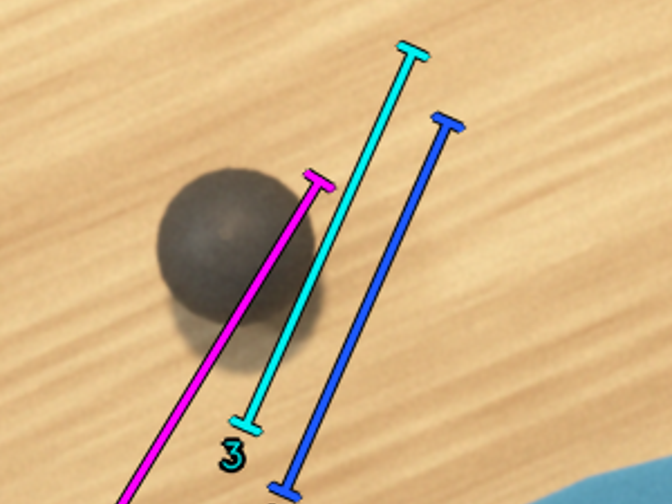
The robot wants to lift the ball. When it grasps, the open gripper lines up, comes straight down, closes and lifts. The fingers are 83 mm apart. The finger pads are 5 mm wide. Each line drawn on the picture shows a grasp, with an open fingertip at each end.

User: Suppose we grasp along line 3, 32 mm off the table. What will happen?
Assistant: The fingers miss it, and close on air.
